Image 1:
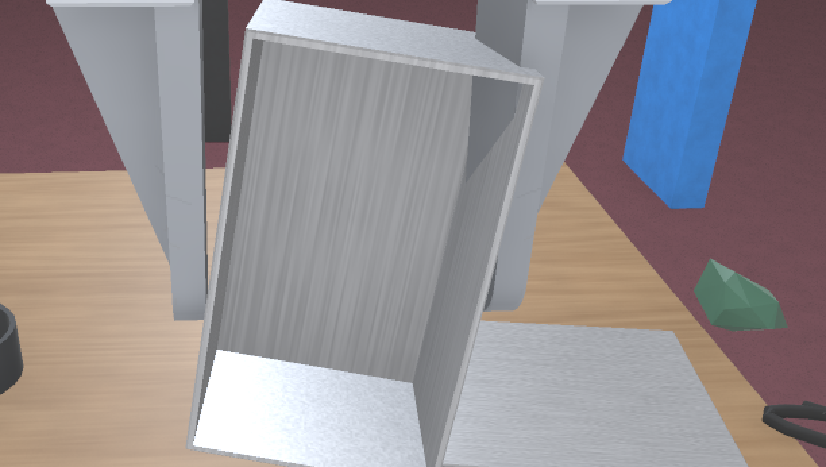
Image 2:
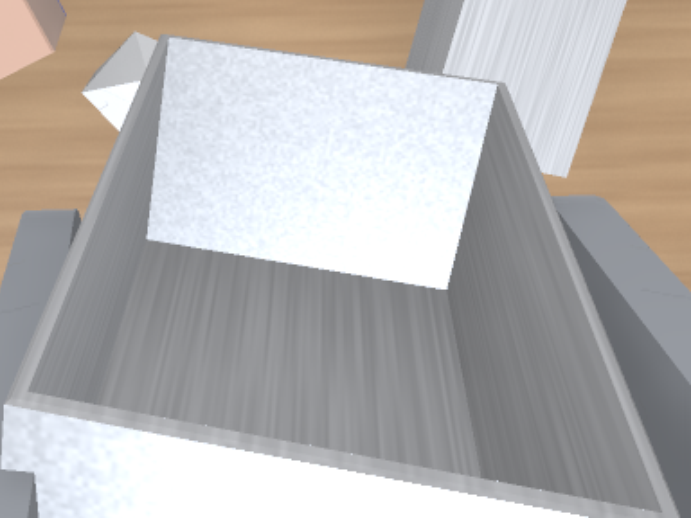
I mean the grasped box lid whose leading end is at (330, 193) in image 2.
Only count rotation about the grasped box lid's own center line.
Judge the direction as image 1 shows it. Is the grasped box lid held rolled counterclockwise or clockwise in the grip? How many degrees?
Clockwise, 9 degrees
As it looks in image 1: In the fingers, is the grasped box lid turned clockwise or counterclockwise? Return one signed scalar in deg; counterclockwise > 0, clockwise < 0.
-9
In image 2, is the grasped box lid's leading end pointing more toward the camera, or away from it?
Toward
